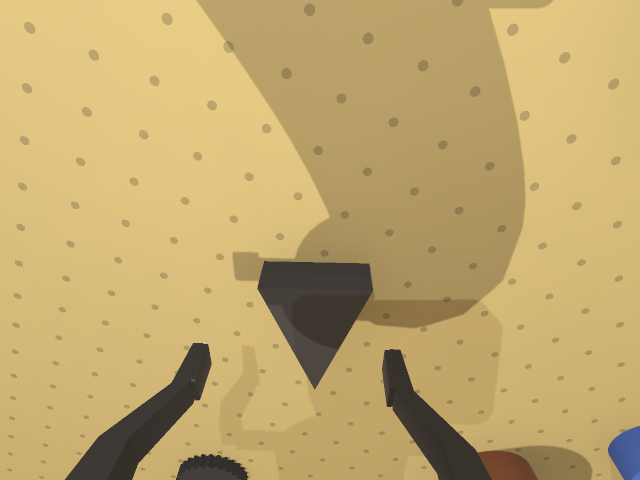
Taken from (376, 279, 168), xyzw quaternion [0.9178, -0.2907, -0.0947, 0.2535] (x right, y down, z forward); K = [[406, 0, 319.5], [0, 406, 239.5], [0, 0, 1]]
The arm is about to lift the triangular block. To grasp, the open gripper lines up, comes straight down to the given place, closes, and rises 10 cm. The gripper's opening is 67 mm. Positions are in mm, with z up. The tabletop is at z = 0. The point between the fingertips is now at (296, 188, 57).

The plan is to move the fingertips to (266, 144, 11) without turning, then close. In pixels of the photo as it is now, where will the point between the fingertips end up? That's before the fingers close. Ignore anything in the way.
(308, 359)

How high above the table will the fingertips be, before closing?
11 mm

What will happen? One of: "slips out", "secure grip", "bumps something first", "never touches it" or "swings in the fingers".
secure grip
